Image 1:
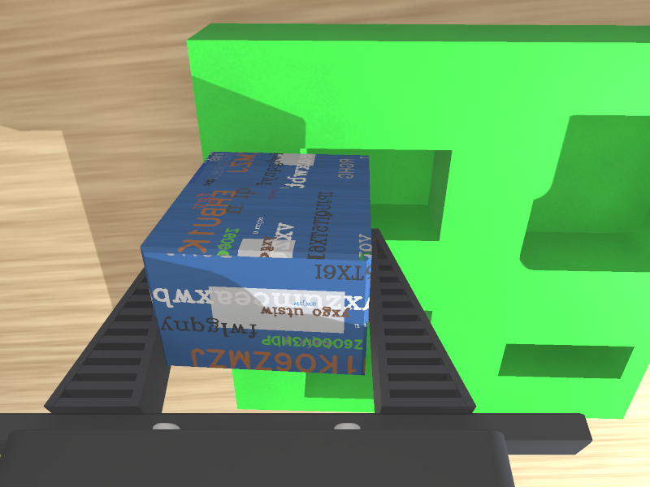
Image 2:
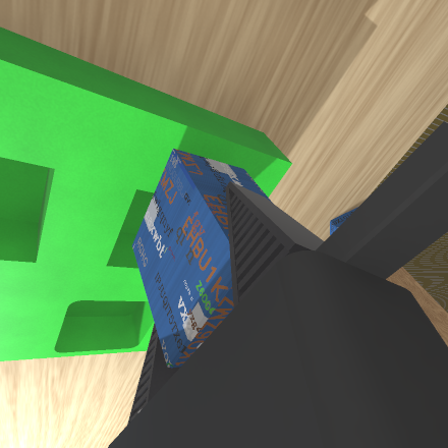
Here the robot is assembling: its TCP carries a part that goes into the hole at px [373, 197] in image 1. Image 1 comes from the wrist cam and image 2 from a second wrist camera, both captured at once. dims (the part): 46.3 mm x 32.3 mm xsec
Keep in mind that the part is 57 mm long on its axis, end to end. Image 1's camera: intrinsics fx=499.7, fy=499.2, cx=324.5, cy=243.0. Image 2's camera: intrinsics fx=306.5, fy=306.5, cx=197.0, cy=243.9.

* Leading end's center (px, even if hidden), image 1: [291, 201]
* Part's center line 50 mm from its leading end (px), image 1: [264, 298]
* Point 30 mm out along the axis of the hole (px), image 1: [378, 245]
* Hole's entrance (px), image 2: [153, 235]
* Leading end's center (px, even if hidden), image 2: [185, 207]
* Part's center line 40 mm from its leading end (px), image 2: [223, 279]
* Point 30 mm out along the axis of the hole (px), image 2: [168, 285]
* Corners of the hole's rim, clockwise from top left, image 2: [136, 189], [204, 203], [166, 270], [106, 266]
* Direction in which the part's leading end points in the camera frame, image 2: [-0.34, -0.68, 0.65]
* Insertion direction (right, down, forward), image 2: [-0.30, -0.70, 0.65]
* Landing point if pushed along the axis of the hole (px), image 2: [180, 194]
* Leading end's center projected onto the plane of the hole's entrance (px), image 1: [294, 189]

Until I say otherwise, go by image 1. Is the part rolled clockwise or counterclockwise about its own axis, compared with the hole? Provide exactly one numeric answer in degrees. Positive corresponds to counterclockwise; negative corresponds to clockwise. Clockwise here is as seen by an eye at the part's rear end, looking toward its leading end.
0

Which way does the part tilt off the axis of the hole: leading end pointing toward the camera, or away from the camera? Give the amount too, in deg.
Away, 2°

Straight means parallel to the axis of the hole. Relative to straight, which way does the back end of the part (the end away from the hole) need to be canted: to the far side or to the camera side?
Far side

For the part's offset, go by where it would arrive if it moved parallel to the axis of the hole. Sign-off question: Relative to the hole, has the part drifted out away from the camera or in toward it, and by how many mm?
In toward the camera, 1.9 mm

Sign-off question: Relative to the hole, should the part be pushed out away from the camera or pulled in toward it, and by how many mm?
Out away from the camera, 1.9 mm

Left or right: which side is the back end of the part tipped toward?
Left
